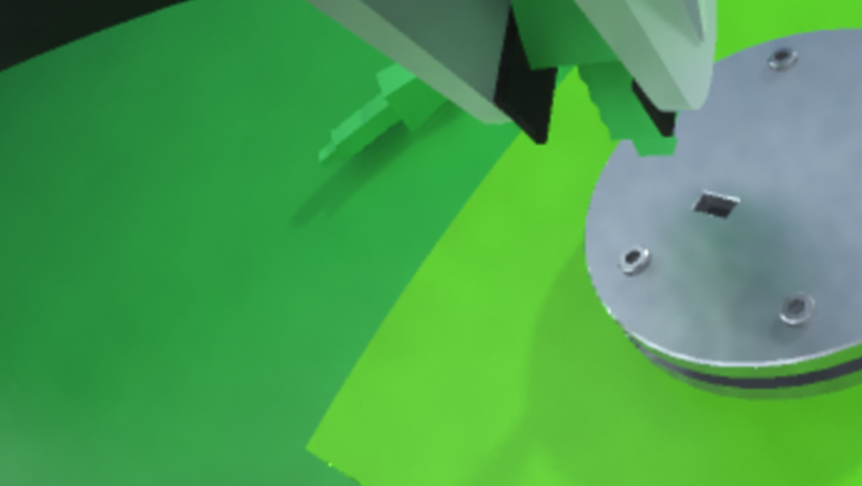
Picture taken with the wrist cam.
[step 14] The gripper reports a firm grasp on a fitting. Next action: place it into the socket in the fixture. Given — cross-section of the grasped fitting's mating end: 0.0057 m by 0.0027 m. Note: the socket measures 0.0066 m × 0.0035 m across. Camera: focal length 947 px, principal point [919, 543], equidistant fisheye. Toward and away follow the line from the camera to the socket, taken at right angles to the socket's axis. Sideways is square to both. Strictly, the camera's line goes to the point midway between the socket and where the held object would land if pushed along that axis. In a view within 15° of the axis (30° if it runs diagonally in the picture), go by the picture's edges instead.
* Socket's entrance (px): [714, 204]
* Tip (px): [658, 149]
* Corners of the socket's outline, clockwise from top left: [703, 191], [737, 200], [725, 217], [691, 208]
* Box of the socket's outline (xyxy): [691, 191, 737, 217]
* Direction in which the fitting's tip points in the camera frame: [0.07, 0.30, 0.95]
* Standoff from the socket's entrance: 7.6 mm
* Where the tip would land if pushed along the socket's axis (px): [676, 180]
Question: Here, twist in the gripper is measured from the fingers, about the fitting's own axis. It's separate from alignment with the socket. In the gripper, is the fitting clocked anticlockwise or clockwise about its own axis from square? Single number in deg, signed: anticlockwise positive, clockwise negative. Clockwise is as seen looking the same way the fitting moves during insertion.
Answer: -4.4
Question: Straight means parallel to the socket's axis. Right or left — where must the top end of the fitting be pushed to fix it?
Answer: It must be pushed to the left.
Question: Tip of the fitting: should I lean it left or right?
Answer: Right.
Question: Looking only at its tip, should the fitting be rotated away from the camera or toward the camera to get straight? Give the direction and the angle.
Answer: Toward the camera, 4.5°
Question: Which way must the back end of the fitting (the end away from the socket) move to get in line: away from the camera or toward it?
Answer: Away from the camera
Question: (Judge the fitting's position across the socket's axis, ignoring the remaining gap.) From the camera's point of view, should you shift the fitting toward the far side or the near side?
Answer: The near side
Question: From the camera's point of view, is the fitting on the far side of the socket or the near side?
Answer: The far side
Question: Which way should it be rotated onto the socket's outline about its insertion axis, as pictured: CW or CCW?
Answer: CW
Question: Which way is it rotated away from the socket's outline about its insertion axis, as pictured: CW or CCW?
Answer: CCW
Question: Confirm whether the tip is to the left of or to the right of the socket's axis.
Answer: Left
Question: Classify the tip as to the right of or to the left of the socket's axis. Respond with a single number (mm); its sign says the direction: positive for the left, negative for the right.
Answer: 3.5
